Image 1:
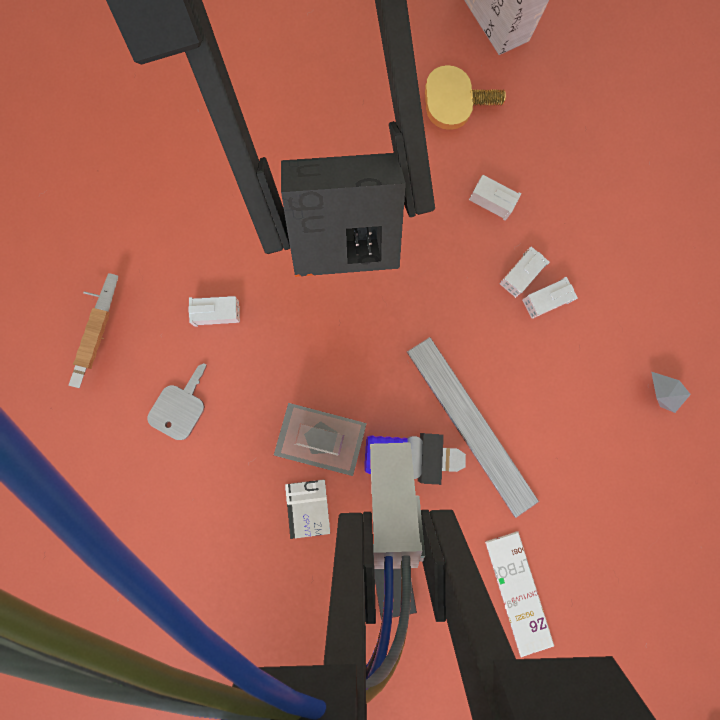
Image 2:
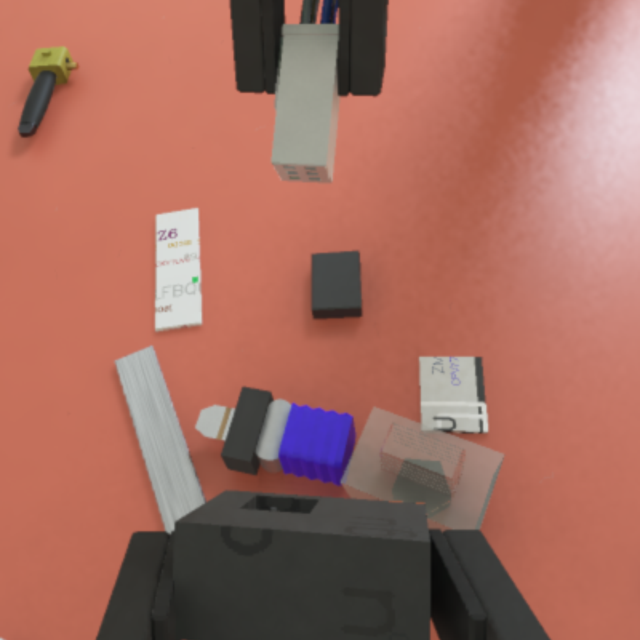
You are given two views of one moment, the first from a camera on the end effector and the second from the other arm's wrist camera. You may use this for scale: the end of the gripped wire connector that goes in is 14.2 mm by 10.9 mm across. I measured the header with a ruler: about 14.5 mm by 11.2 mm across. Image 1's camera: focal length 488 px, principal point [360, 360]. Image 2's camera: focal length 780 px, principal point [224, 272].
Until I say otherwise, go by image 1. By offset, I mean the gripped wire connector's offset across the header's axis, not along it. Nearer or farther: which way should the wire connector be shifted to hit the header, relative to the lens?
Nearer
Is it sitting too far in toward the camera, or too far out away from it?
Too far out away from it
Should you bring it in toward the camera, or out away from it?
In toward the camera
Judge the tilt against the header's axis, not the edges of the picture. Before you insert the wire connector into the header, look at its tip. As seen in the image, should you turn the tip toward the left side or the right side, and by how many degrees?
The left side, 4 degrees
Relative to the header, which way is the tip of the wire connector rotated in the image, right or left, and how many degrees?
Right, 4 degrees
